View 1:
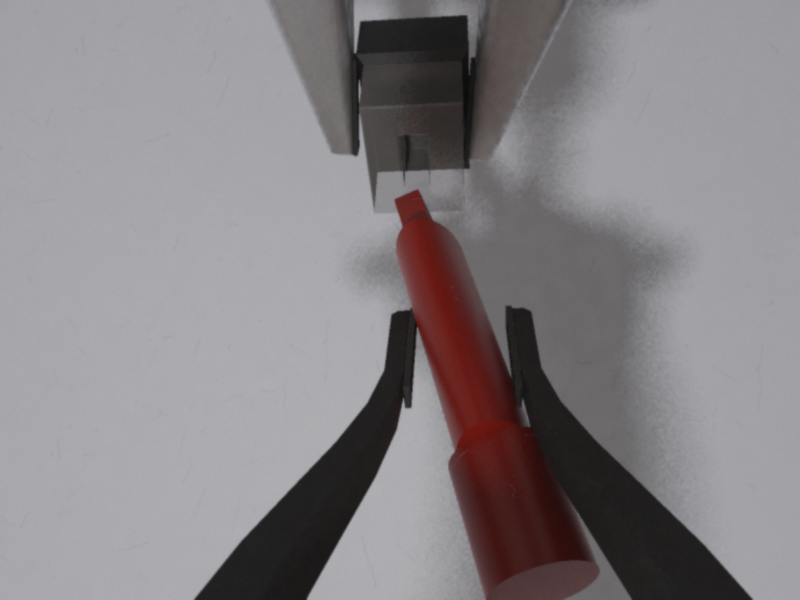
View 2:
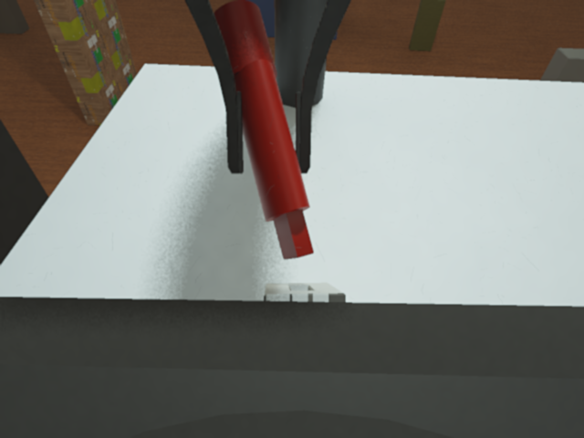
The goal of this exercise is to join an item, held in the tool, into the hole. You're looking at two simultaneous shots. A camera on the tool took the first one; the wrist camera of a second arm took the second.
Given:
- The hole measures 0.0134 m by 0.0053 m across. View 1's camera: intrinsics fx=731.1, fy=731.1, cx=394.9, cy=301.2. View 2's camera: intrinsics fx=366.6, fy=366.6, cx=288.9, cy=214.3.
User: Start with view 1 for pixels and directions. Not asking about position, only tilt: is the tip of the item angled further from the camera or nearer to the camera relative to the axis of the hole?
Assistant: further
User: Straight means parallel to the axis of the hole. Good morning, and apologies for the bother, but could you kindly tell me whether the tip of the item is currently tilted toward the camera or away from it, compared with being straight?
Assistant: Away
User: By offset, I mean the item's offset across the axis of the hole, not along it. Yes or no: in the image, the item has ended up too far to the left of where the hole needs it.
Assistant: No
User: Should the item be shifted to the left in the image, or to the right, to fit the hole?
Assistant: It should be shifted to the left.
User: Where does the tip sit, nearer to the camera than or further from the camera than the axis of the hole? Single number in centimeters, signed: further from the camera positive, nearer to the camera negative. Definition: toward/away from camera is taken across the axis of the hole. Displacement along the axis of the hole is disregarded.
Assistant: 0.62
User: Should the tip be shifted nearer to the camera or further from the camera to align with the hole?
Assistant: nearer
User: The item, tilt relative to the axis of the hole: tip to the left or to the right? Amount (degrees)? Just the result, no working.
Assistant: left, 14°
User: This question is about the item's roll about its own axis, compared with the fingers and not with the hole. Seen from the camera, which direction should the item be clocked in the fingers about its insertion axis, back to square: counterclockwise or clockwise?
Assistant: clockwise
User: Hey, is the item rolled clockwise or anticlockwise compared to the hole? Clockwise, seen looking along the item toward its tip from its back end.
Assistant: anticlockwise
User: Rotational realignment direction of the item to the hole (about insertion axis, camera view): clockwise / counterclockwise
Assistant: clockwise
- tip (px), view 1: (416, 214)
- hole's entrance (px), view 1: (415, 163)
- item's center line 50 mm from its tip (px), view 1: (490, 430)
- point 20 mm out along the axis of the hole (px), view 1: (412, 236)
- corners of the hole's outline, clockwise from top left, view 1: (399, 137), (426, 135), (429, 188), (404, 189)
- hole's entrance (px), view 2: (300, 287)
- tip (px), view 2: (298, 256)
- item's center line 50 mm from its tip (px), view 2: (255, 94)
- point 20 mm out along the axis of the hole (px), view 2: (299, 214)
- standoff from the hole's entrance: 0.81 cm
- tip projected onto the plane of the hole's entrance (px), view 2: (298, 285)
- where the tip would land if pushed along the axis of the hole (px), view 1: (417, 187)
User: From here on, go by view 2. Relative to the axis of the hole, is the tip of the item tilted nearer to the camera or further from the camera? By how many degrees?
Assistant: further, 1°
